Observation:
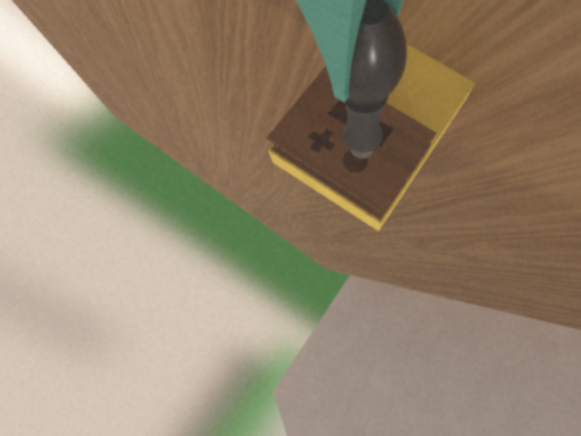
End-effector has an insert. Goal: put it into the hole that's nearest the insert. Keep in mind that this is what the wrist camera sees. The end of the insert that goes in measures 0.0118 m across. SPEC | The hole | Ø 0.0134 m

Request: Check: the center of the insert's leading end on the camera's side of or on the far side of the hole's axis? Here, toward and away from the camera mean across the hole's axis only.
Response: Far side
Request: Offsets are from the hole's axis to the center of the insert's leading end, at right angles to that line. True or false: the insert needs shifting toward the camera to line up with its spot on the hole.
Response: True
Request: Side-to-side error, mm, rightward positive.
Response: 3 mm
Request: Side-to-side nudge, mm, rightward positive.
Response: -3 mm
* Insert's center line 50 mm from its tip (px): (364, 90)
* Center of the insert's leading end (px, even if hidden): (361, 148)
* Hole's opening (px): (355, 161)
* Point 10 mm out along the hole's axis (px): (355, 153)
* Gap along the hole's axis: 10 mm
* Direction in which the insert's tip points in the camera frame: [-0.03, 0.36, 0.93]
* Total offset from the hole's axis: 4 mm
